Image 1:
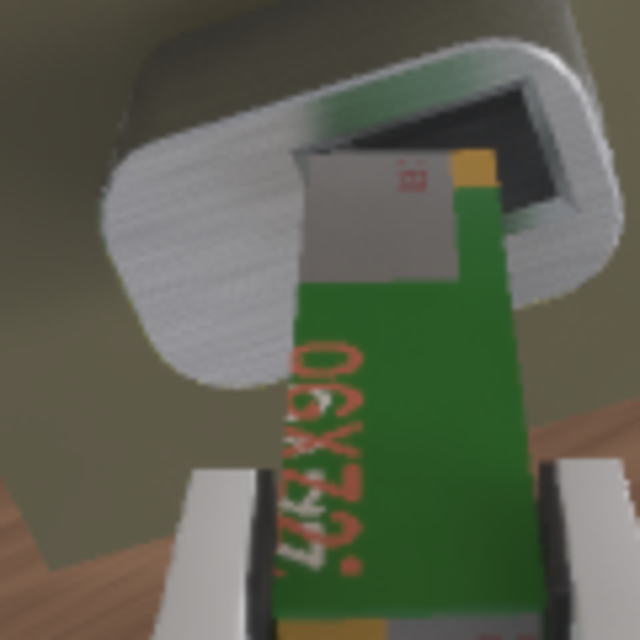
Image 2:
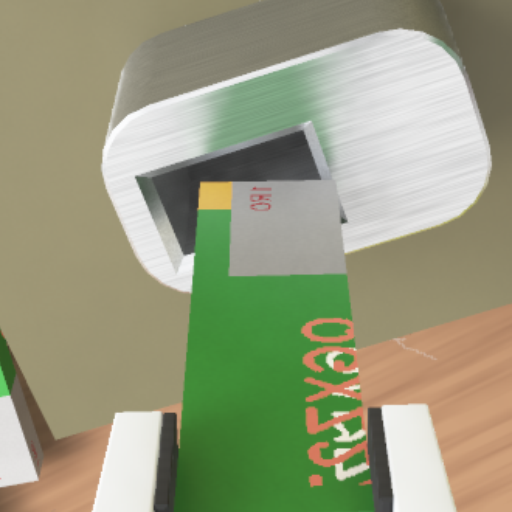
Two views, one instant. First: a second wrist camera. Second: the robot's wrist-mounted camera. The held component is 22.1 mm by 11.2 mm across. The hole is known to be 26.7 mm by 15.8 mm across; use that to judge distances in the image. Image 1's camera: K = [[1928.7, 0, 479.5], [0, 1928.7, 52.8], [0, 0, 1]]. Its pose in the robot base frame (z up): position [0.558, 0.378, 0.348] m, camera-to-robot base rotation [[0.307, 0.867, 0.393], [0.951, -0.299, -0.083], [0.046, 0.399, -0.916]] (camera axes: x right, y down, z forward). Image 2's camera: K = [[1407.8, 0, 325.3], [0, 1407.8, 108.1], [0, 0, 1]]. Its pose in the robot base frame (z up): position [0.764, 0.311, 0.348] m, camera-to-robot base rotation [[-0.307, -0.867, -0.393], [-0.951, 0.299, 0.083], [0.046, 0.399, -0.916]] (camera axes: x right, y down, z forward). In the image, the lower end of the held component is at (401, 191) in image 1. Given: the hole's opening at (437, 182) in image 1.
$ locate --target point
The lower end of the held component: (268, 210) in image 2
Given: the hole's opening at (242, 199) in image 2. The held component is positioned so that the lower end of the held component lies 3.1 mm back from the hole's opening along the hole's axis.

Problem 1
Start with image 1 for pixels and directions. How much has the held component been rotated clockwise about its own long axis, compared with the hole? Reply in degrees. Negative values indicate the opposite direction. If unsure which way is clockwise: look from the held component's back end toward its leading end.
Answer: 18
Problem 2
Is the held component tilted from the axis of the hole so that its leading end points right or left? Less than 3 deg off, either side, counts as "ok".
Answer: ok
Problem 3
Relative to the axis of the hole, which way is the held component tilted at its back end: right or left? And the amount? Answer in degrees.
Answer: 0 deg
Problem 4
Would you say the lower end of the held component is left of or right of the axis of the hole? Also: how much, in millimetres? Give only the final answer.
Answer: Left, 4.3 mm
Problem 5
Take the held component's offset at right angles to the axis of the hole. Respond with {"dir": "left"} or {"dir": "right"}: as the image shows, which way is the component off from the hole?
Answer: {"dir": "left"}
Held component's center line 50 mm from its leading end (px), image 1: (406, 432)
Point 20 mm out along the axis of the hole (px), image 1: (441, 264)
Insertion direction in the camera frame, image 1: [-0.05, -0.40, 0.92]
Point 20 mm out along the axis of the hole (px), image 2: (241, 259)
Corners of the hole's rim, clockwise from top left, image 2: (150, 182), (303, 134), (333, 215), (183, 261)
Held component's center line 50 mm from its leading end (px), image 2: (271, 385)
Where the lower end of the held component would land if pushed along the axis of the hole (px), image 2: (268, 201)
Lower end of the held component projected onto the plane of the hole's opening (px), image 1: (401, 179)
